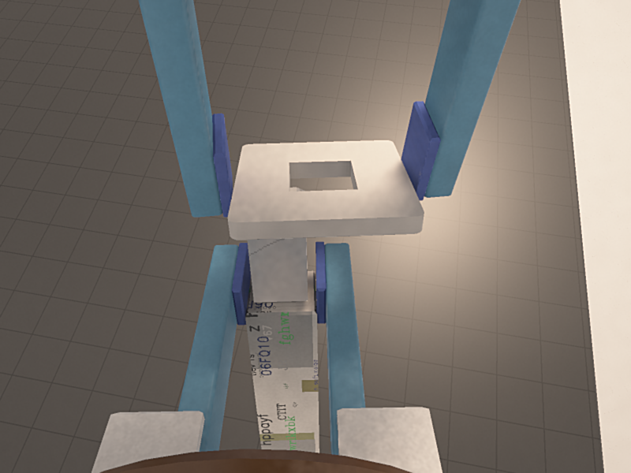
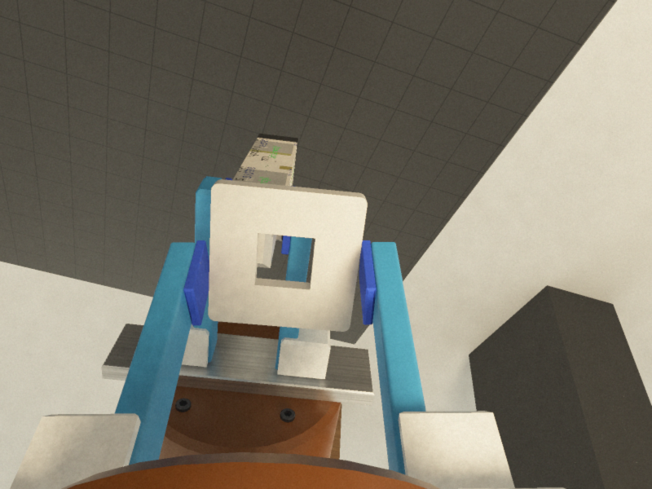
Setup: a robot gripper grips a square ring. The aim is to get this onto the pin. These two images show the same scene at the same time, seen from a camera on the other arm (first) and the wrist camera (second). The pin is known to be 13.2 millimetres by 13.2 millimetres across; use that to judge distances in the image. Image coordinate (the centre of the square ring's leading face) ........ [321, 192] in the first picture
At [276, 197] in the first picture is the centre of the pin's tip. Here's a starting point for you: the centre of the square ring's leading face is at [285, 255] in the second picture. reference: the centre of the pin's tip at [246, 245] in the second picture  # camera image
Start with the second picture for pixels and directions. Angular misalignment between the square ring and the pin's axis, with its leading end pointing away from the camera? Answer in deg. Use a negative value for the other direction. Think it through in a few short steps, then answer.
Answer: If it were straight, the square ring would be seen about 23° from end-on
It's seen about 23° from end-on
Its rear end leans 23 - 23 = 0°
Answer: 0
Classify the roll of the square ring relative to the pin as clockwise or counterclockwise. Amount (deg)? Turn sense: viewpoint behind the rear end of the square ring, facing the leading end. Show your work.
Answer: Across its leading end, its midline runs from [212, 249] to [357, 262]
Matched to the pin, that would run from [212, 247] to [356, 263]
So it's rolled about 1° counterclockwise
Answer: 1° counterclockwise
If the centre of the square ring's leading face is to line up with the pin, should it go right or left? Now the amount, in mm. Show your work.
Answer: Leading end at [285, 255], pin at [246, 245]
Gap along the axis ≈ 1.5 mm
Pushed straight on, it lands at [285, 253]
Its miss has a component of 39.9 px right
Scale that way ≈ 3.84 px/mm
Offset = 39.9 / 3.84 = 10.4 mm
Answer: 10.4 mm left
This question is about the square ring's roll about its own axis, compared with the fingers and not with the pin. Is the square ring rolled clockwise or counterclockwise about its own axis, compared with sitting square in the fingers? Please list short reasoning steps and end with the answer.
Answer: Across its leading end, its midline runs from [212, 249] to [357, 262]
Square in the fingers, that would run from [212, 255] to [357, 255]
So it's rolled about 6° clockwise
Answer: clockwise
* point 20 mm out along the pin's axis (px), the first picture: [270, 111]
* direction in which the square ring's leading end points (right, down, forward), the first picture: [0.01, 0.84, 0.55]
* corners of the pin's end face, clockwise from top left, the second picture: [229, 227], [265, 231], [262, 263], [227, 260]
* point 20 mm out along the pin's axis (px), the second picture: [235, 279]
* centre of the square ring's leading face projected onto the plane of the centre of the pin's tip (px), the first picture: [321, 197]
